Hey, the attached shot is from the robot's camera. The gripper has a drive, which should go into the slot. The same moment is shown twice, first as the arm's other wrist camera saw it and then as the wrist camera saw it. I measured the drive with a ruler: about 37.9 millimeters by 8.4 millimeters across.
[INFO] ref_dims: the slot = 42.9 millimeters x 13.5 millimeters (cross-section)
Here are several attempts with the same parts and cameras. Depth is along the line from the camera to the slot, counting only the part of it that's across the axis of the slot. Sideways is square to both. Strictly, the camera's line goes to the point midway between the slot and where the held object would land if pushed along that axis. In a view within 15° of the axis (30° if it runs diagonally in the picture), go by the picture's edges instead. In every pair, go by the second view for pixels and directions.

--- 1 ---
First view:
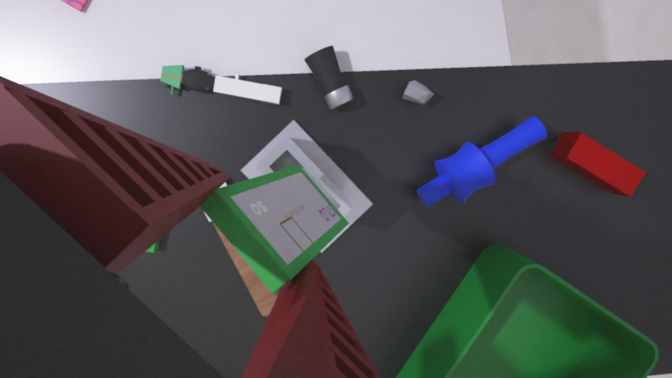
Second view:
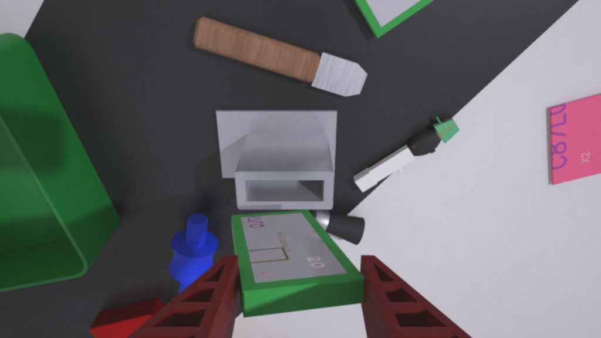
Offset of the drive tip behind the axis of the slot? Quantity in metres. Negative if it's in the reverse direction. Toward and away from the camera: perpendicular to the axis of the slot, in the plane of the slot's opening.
0.0024

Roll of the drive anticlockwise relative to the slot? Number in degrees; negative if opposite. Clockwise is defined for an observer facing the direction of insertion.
-1

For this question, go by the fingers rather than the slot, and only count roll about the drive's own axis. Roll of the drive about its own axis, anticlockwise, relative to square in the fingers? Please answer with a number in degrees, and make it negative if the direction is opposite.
1

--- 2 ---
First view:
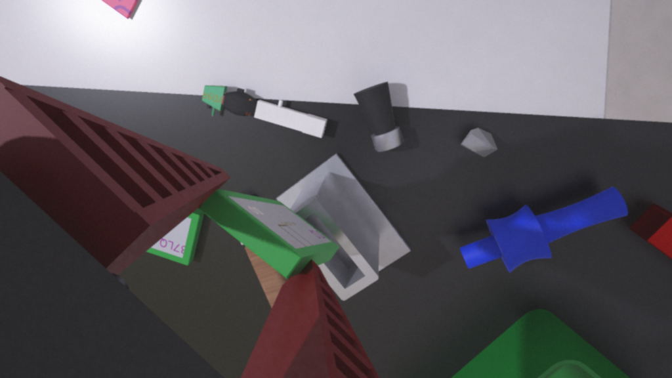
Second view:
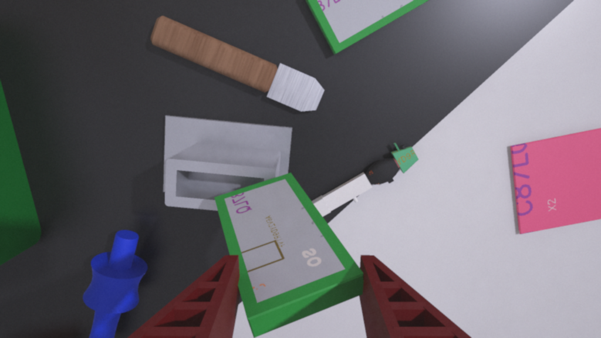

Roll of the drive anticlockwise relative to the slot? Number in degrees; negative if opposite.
19

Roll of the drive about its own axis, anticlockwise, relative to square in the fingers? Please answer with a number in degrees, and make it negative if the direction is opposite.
11

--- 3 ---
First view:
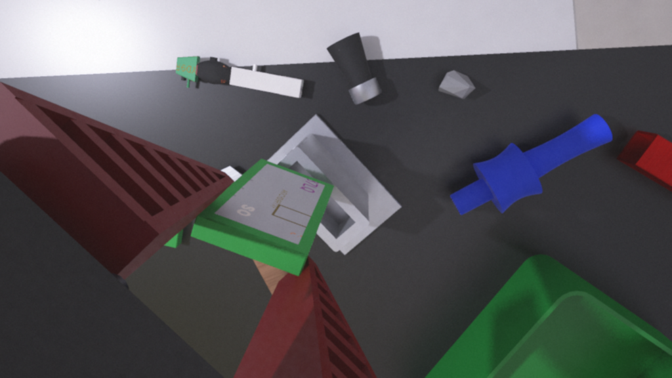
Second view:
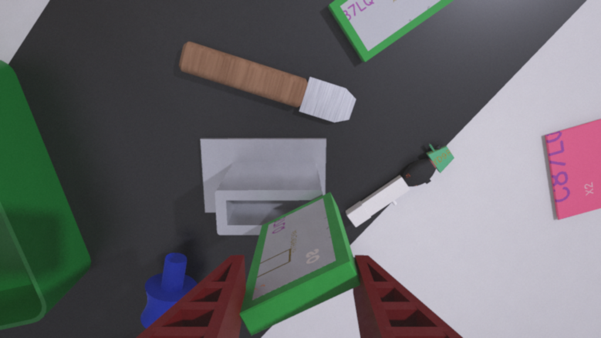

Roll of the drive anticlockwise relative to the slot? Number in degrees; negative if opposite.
27

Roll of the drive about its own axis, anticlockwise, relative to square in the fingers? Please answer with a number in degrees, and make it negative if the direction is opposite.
27

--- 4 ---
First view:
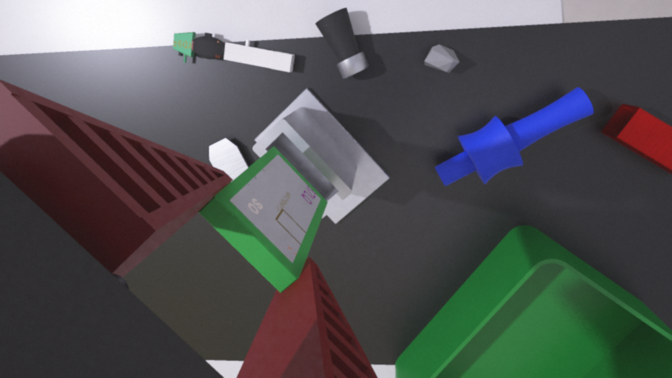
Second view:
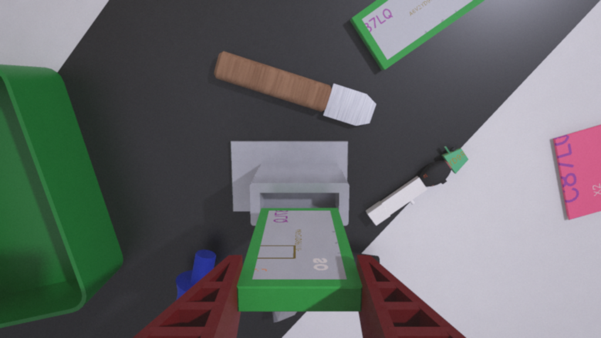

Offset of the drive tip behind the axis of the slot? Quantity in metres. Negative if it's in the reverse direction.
0.0000

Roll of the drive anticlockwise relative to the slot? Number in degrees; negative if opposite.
0

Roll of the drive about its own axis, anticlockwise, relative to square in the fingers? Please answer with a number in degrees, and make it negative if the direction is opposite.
0

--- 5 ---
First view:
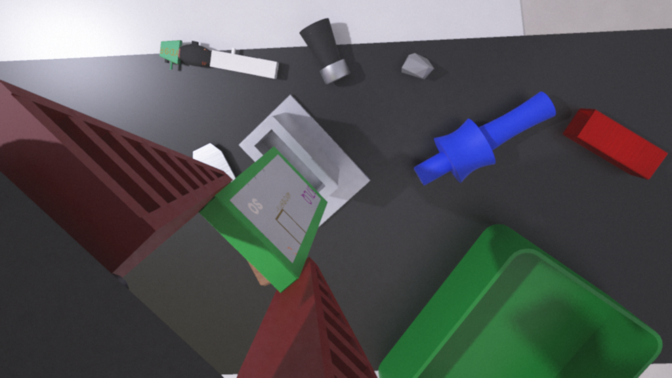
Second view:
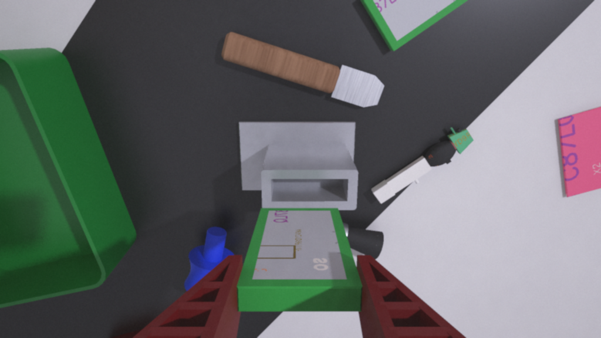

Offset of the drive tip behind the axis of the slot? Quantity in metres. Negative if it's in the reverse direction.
0.0024

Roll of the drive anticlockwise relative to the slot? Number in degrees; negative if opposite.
0

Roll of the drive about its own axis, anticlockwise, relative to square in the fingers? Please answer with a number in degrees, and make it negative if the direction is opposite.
0
